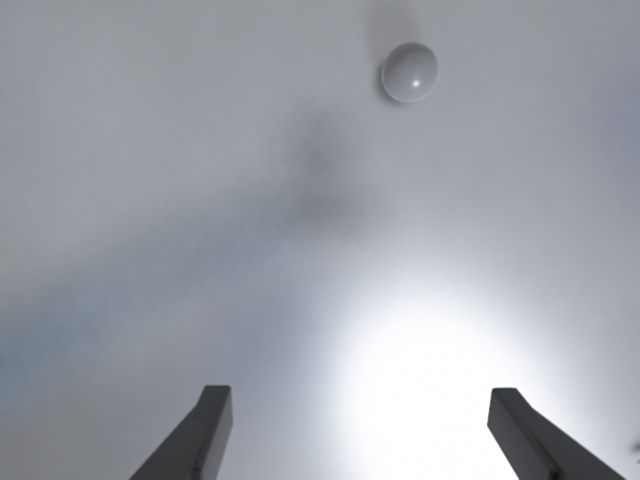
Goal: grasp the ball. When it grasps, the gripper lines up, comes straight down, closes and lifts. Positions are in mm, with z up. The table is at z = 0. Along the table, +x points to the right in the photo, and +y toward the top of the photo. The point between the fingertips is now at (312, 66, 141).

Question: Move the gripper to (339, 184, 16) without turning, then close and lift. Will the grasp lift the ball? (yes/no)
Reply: yes
